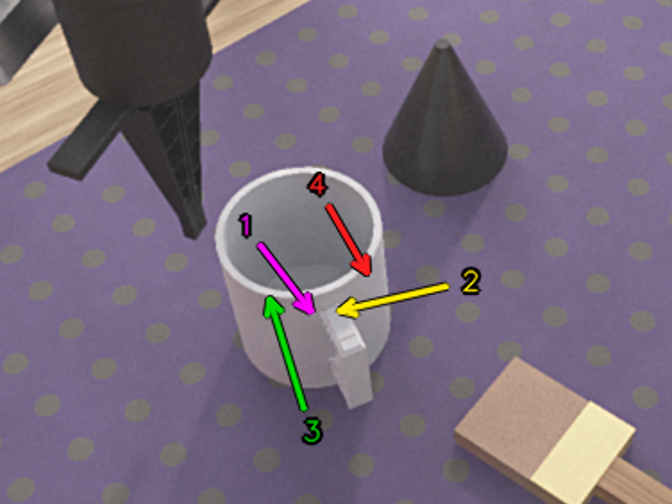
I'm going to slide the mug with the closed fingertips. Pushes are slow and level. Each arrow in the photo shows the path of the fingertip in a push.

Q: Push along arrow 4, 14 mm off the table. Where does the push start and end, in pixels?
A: From (329, 206) to (367, 272)

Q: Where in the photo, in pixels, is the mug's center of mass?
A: (313, 295)

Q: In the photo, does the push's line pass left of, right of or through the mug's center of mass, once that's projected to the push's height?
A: Right of it

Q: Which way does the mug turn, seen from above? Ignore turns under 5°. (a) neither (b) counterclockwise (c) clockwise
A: c
